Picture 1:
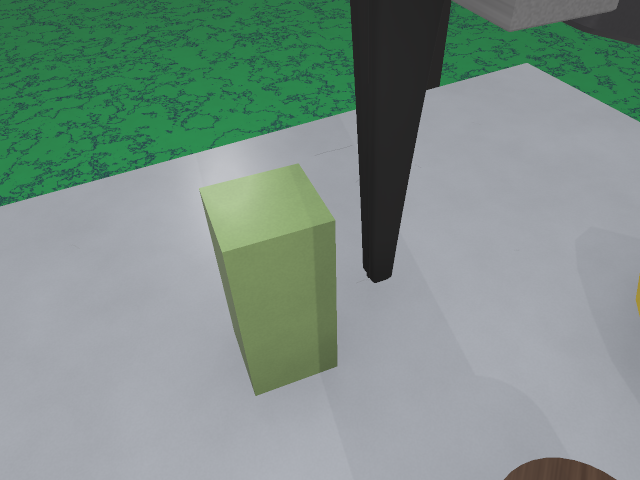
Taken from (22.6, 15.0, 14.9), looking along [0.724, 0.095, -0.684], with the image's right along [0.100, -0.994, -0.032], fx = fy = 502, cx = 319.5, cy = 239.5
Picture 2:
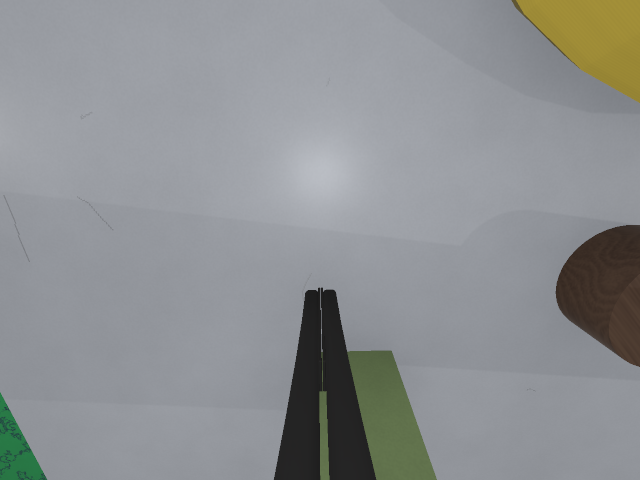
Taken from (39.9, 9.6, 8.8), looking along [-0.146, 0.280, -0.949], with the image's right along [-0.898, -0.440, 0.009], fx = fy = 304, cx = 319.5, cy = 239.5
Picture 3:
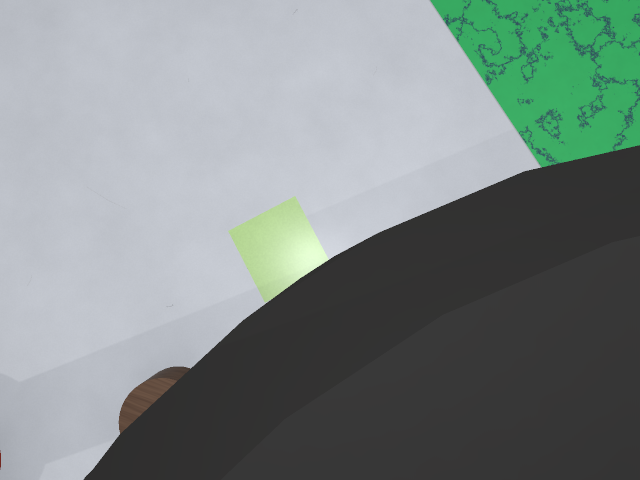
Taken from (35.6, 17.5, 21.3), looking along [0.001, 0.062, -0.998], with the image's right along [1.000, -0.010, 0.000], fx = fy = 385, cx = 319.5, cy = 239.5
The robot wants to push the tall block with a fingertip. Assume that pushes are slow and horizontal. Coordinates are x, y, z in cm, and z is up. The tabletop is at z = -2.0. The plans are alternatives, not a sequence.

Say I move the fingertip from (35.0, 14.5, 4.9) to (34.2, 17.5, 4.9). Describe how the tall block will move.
It starts to tip over.

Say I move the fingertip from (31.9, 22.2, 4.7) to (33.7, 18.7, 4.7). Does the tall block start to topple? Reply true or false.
true
